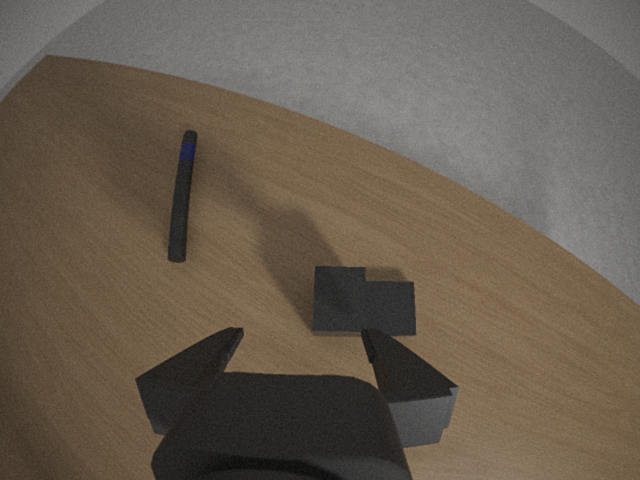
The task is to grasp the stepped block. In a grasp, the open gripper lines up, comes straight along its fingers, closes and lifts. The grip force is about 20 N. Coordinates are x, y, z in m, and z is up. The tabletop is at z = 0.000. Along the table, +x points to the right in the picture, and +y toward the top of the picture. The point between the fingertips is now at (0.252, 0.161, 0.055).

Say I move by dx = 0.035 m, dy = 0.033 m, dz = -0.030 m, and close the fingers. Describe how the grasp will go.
It's held firmly, and lifts cleanly.

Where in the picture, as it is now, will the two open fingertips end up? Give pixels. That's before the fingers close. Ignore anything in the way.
(307, 288) and (402, 287)

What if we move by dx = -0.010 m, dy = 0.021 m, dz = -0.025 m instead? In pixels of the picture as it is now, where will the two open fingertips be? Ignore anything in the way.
(240, 303) and (339, 304)

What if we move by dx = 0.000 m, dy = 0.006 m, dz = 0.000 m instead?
(244, 321) and (360, 322)

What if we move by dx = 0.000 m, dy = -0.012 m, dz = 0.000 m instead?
(243, 351) and (361, 353)

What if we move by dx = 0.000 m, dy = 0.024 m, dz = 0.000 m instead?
(246, 292) and (359, 292)

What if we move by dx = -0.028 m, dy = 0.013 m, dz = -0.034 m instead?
(219, 315) and (313, 318)

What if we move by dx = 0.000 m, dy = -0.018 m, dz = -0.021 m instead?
(250, 361) and (357, 362)
